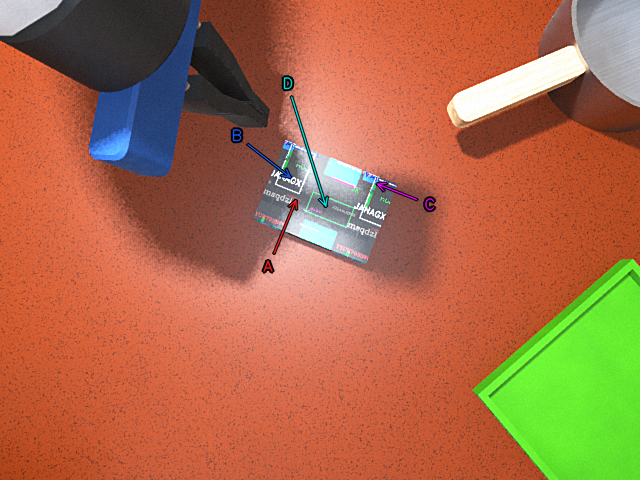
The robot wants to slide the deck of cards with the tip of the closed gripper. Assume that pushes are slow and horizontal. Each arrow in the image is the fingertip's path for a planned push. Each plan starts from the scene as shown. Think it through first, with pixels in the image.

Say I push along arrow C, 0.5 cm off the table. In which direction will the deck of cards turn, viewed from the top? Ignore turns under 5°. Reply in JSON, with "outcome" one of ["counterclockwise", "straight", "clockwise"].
Center of mass: [325, 203]
Path: [416, 199] to [377, 184]
Looking along the push, its line passes 3.2 cm right of the center of mass.
Pushing on the right turns it counterclockwise.
Answer: {"outcome": "counterclockwise"}

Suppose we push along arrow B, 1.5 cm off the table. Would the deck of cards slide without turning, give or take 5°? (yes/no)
Center of mass: [325, 203]
Path: [247, 144] to [290, 177]
Looking along the push, its line passes 0.2 cm right of the center of mass.
That leaves almost no lever to turn it.
Answer: yes
